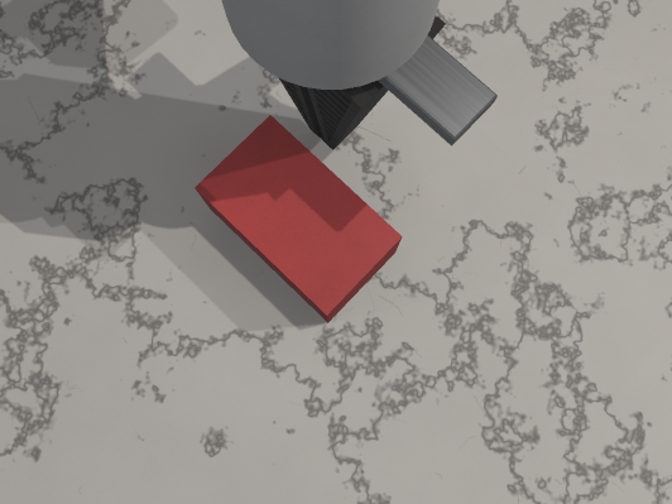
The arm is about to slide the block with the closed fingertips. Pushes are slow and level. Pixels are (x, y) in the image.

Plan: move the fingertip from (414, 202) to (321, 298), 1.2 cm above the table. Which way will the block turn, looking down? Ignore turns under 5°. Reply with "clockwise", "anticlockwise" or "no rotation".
clockwise
